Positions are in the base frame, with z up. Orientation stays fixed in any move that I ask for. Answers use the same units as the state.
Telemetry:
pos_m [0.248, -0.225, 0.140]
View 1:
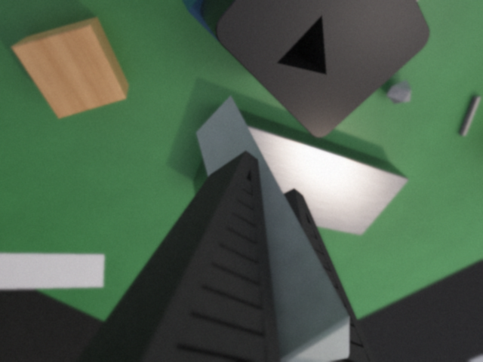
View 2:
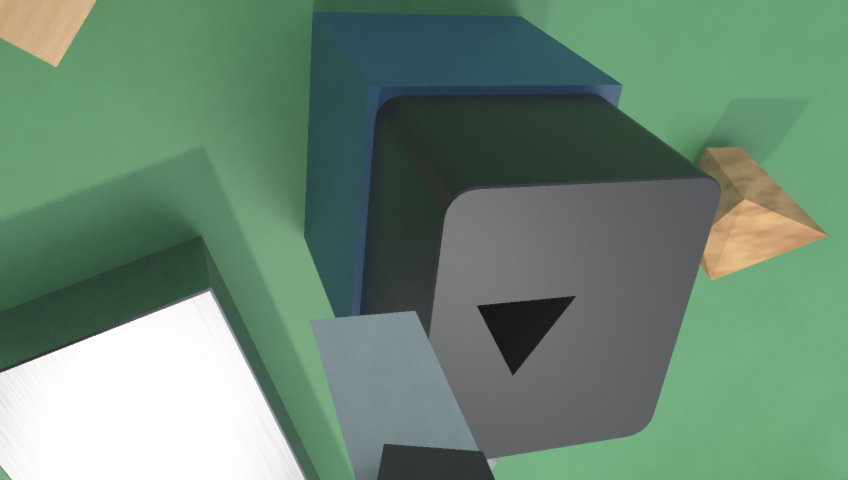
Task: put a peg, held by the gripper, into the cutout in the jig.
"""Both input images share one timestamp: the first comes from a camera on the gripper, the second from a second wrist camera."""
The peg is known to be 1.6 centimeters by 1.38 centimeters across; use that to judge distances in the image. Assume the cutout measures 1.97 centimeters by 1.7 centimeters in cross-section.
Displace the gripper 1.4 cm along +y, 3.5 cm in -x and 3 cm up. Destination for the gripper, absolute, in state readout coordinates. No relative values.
[0.213, -0.211, 0.170]

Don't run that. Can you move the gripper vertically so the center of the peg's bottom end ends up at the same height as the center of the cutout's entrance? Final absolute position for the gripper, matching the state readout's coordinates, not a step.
[0.248, -0.225, 0.128]
